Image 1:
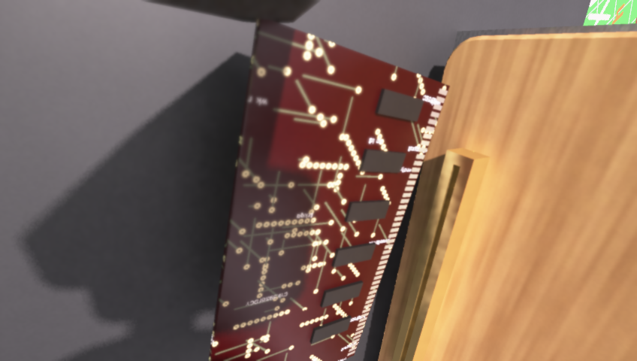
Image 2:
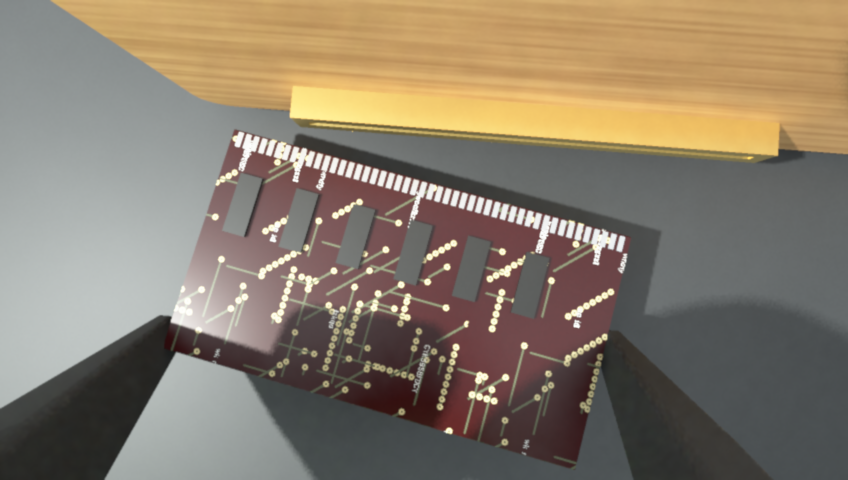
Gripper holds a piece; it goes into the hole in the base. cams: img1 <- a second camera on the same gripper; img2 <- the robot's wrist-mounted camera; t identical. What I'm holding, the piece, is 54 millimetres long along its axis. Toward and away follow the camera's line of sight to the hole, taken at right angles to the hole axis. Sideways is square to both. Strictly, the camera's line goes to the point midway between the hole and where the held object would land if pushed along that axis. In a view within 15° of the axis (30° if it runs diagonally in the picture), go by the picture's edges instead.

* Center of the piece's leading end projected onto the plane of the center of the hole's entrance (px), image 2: (432,141)

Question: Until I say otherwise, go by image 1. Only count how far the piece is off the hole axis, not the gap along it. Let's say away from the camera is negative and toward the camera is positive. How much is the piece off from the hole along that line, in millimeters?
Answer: +12.0 mm
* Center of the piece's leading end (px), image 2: (429,182)

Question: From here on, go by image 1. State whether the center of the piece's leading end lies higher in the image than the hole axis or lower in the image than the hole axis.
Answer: Higher

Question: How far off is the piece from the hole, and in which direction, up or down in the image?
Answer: 19.3 mm up
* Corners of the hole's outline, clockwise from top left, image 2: (316,122), (744,156), (738,158), (318,125)
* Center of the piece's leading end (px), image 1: (392,241)

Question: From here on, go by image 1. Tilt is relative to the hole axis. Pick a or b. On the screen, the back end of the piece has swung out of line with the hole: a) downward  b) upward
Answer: b
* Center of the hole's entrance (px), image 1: (419,297)
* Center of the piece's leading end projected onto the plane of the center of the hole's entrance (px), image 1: (414,234)
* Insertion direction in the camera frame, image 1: [0.88, -0.14, 0.46]
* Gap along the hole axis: 10.1 mm
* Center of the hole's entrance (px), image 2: (526,140)
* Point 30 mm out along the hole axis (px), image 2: (516,274)
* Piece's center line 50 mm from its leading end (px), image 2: (370,388)
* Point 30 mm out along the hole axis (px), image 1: (347,331)

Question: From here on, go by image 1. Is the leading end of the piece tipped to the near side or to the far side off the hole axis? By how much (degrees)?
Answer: Far side, 11°
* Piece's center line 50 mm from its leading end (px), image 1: (241,268)
